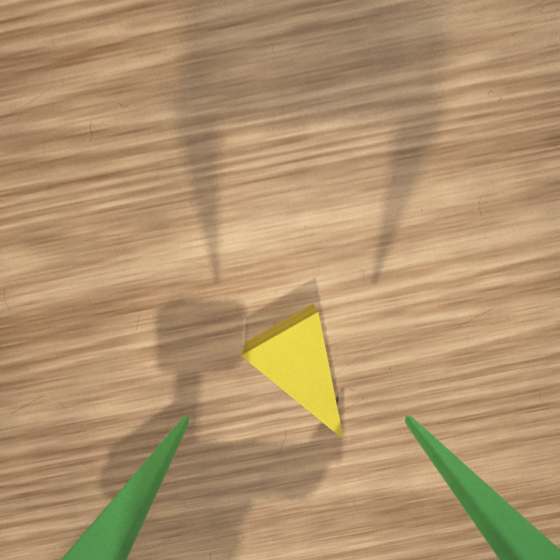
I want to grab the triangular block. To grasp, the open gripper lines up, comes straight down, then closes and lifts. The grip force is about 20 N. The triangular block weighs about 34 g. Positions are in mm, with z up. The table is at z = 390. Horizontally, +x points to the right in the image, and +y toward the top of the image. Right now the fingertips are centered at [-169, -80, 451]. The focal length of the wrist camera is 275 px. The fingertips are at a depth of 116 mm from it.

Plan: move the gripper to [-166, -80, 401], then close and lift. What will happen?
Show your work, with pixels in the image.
Open fingertips: [221, 364] and [372, 364]
Their height above the table: 11 mm
Way in: clear.
The fingers overlap it by 10 mm from their tips.
Width at the pads: 39 mm
Once gripped, the pads press on it about 20° from head-on.
Weight: about 34 g
Center of mass: [300, 362], 5 mm horizontally from the middle of where it's gripped
The pads can hold that.
Answer: It's held firmly, and lifts cleanly.
